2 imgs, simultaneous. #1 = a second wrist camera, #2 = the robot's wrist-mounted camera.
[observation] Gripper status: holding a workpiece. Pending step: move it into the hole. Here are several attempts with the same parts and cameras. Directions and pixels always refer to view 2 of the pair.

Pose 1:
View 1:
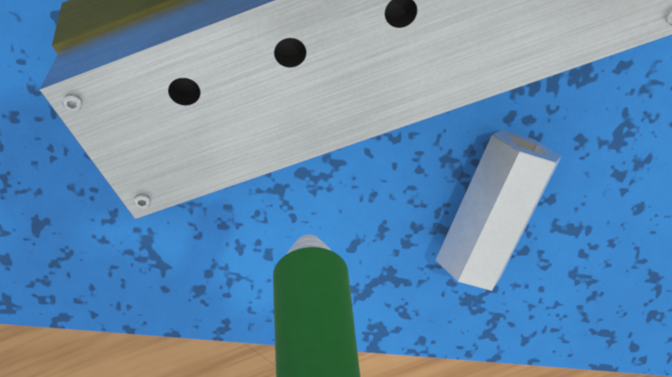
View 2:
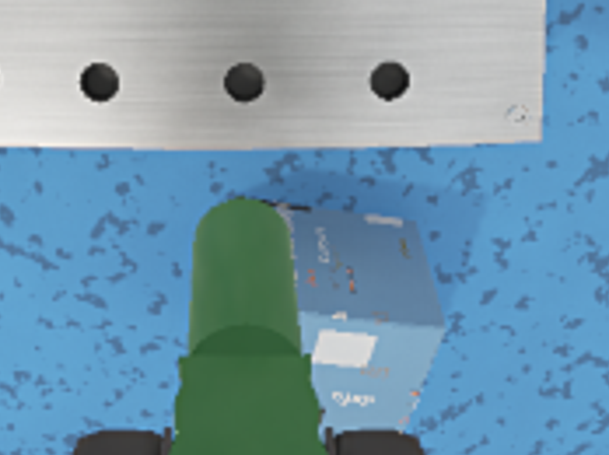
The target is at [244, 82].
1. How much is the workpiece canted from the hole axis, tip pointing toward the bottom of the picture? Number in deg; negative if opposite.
-2
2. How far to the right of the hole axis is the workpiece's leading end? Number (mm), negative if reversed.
0.0
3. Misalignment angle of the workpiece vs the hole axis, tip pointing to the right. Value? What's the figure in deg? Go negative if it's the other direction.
-1

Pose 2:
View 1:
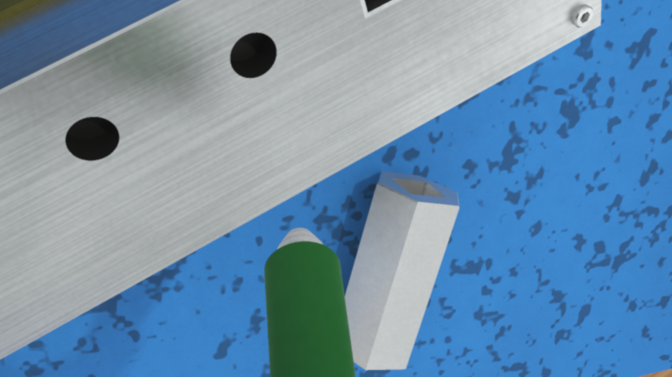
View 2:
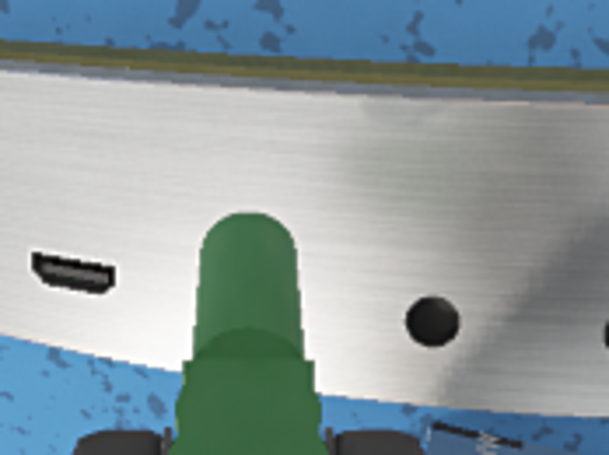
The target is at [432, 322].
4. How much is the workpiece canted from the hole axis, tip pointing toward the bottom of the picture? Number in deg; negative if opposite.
-7
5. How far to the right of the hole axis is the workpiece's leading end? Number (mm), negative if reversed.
-18.8
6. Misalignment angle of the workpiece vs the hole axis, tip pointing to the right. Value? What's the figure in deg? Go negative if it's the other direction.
-18

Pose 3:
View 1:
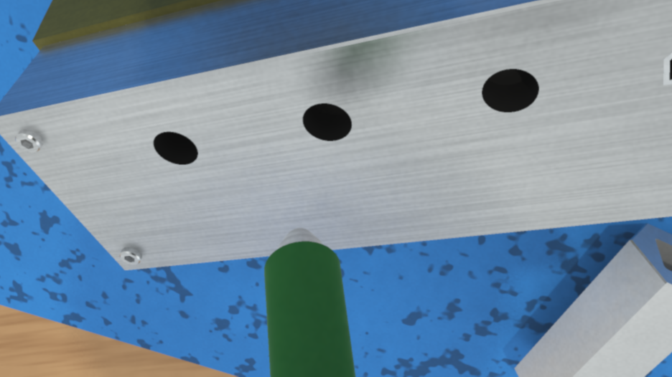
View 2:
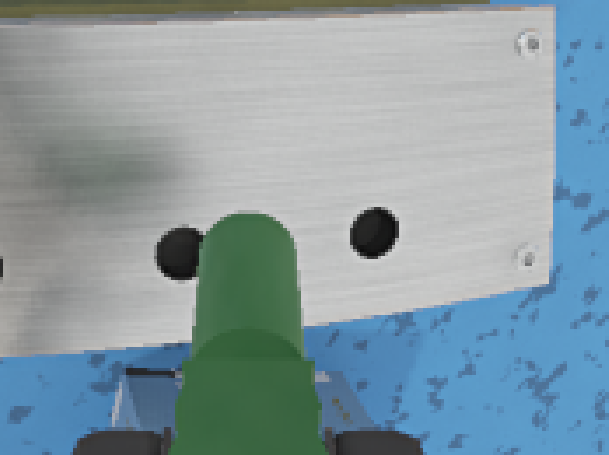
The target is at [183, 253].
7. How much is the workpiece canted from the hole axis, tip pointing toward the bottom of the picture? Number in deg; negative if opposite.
-4
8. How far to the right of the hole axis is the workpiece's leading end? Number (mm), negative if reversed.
3.9
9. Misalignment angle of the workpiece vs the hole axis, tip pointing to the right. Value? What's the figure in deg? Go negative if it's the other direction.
16

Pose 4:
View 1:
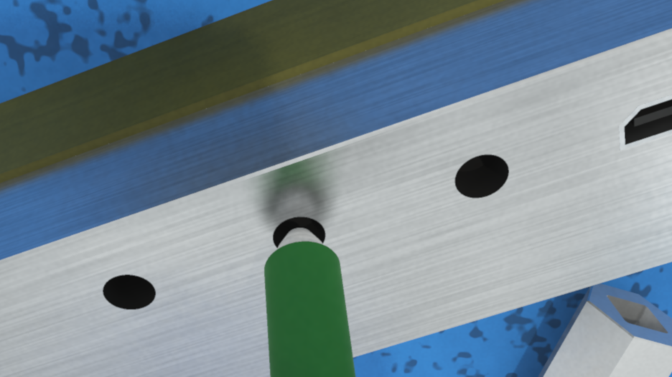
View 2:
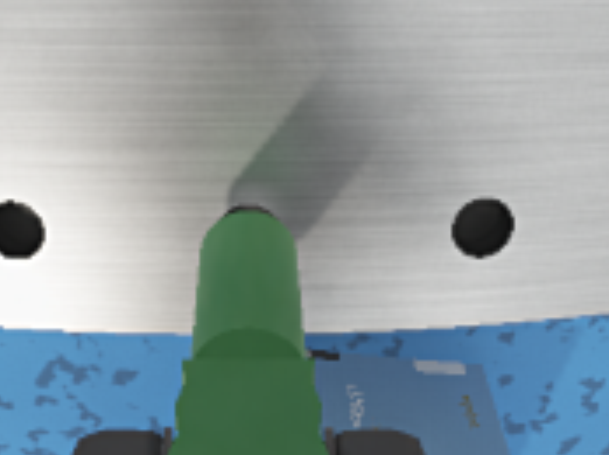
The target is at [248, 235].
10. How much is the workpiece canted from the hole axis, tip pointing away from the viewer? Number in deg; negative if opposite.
0
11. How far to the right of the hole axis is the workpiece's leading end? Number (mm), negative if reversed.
0.0
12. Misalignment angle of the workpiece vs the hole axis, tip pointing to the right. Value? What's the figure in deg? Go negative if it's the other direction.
0

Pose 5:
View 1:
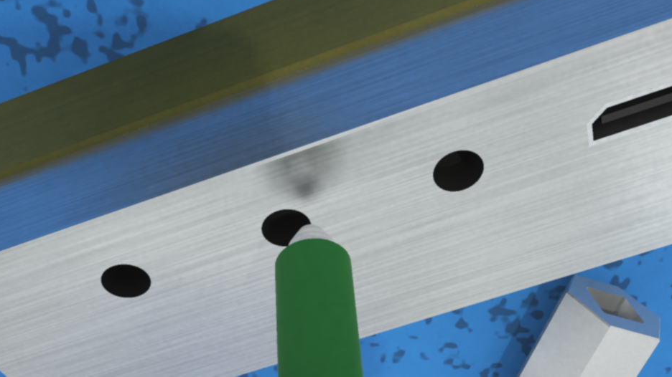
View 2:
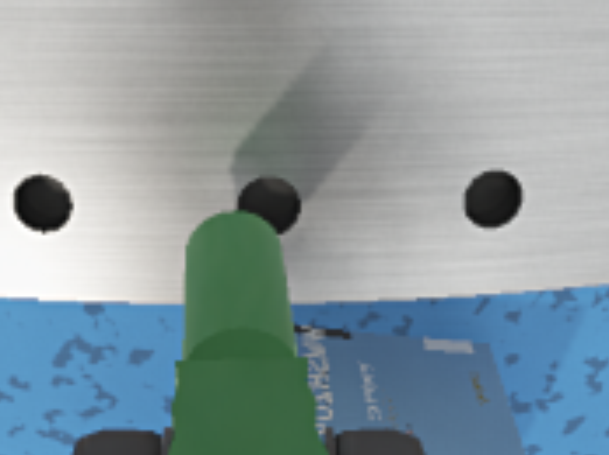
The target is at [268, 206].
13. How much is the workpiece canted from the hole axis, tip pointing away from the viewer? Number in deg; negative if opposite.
0
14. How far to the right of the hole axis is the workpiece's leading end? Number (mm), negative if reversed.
-4.2
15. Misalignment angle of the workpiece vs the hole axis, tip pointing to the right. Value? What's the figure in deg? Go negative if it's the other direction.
-2
